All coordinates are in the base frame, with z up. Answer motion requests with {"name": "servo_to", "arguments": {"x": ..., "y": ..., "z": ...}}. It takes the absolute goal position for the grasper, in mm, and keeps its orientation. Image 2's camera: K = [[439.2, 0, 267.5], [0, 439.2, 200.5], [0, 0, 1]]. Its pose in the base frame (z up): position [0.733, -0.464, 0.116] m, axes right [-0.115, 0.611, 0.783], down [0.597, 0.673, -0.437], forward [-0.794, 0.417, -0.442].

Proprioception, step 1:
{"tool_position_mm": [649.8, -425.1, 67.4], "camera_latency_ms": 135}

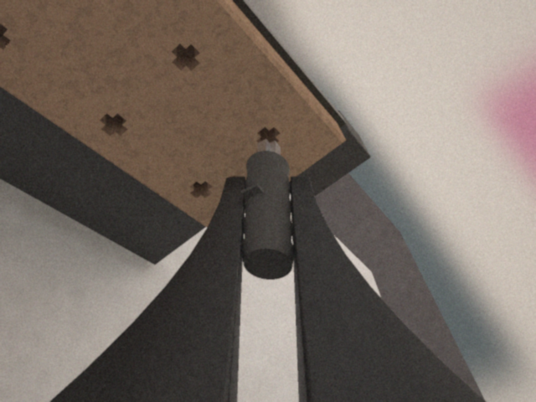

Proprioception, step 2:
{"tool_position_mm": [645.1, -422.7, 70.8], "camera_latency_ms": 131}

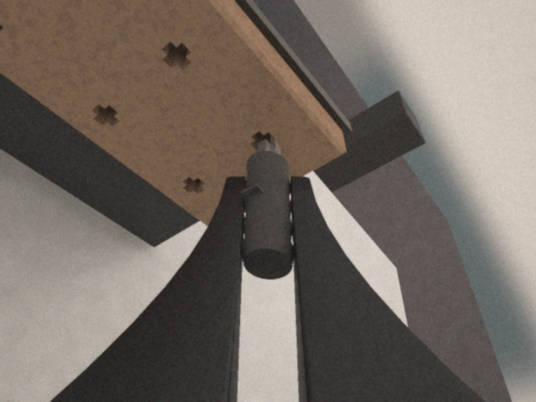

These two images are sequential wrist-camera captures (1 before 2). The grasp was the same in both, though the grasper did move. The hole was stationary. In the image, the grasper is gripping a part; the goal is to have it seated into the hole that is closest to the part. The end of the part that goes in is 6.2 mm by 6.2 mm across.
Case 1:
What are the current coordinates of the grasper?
[645.1, -422.7, 70.8]
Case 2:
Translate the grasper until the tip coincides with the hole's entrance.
{"name": "servo_to", "arguments": {"x": 644.2, "y": -424.8, "z": 70.5}}
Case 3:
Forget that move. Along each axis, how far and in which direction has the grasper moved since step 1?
[-4.7, 2.4, 3.4]
